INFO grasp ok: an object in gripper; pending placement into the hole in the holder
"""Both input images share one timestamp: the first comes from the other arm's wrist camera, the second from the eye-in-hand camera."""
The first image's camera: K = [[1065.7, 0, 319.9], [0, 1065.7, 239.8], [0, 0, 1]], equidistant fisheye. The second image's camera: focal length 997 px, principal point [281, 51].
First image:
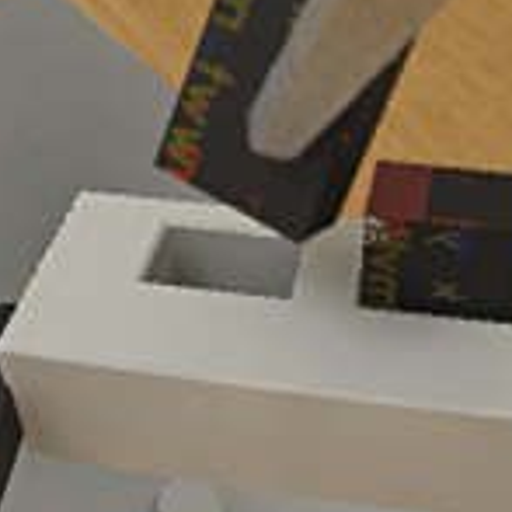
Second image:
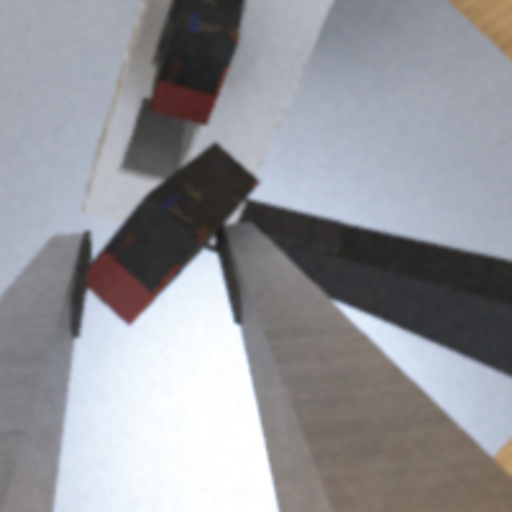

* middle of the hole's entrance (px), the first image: [225, 257]
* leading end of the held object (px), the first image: [245, 195]
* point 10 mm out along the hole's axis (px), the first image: [219, 195]
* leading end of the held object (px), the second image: [207, 198]
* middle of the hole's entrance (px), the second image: [159, 143]
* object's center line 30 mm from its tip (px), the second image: [141, 258]
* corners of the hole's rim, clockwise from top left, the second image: [143, 98], [201, 114], [175, 184], [119, 170]
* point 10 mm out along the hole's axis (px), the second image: [153, 178]
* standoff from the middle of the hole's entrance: 18.0 mm
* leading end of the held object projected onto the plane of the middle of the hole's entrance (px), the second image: [215, 132]
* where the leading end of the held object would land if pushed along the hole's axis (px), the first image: [255, 313]

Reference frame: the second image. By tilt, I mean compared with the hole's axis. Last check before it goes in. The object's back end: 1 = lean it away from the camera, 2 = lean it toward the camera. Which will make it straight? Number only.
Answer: 1

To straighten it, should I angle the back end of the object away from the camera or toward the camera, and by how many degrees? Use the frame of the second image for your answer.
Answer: Away from the camera, 23 degrees

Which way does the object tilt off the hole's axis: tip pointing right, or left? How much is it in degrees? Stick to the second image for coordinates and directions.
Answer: right, 18°

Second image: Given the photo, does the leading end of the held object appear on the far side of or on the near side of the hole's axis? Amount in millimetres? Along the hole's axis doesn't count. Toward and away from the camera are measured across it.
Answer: near side, 4.6 mm

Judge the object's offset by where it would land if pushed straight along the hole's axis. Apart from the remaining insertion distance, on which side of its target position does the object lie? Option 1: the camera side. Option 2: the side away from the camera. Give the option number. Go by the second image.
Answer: 1

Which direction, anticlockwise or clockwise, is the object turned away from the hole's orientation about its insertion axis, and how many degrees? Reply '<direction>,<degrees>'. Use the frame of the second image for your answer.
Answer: clockwise,17

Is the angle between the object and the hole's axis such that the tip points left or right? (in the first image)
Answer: left
